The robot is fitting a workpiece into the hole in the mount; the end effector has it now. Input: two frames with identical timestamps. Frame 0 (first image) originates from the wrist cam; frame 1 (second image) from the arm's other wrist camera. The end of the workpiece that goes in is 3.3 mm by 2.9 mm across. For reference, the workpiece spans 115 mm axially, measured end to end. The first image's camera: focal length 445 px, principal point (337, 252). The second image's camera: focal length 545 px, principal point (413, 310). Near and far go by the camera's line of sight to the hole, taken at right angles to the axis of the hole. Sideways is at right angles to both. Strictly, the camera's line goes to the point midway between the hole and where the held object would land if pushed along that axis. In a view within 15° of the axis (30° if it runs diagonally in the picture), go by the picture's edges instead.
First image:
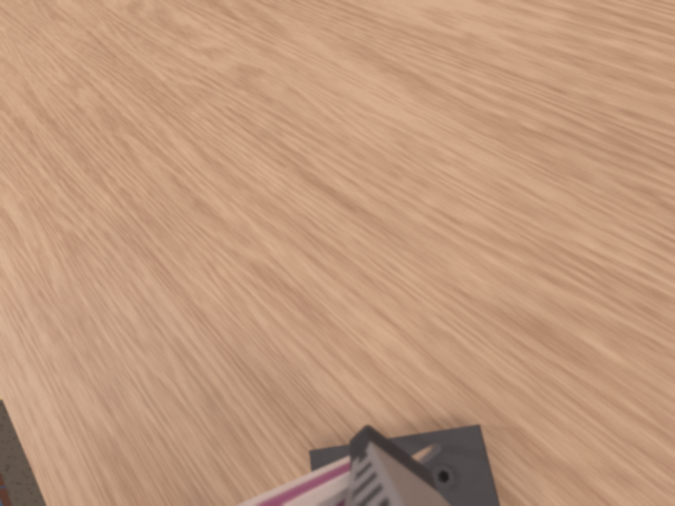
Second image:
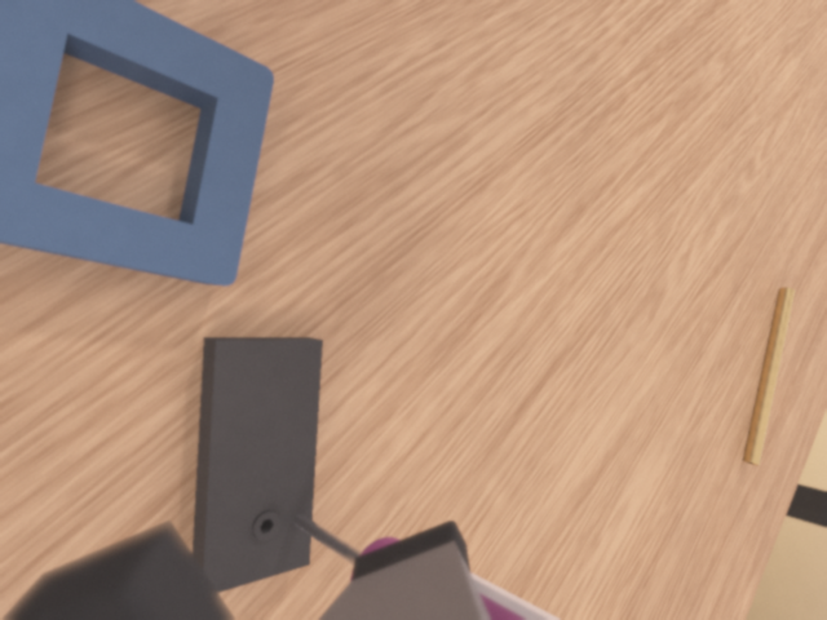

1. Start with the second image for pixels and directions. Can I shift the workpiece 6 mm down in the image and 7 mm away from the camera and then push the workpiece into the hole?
Not yet. That move goes the wrong way. Tilt the workpiece's tail end 9° away from the camera, pivoting on its tip. Turn it 9° clockwise, as seen from its tail end. Move the workpiece 6 mm down in the image and 7 mm toward the camera. Then slide it straight in.
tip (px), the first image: (437, 447)
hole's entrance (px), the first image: (443, 476)
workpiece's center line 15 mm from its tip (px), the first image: (423, 456)
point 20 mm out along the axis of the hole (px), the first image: (430, 484)
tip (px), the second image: (298, 519)
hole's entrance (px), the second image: (267, 526)
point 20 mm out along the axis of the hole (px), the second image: (306, 558)
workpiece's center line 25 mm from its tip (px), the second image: (342, 548)
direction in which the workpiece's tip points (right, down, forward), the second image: [-0.57, 0.05, 0.82]
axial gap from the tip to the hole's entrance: 0 mm
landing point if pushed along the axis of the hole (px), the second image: (298, 519)
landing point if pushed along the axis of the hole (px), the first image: (437, 447)
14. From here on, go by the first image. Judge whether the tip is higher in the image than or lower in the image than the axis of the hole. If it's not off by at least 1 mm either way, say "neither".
higher
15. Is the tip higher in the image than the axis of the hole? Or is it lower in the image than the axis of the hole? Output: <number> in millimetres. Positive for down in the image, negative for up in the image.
-9
